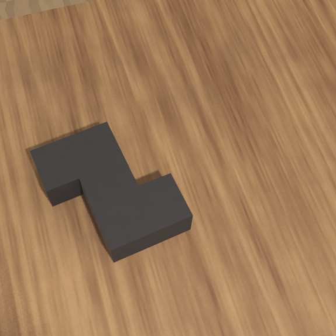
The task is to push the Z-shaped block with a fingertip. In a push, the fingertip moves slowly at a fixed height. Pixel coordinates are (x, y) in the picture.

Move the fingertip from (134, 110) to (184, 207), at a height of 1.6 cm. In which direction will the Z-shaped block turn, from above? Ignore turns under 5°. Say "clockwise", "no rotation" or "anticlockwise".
clockwise
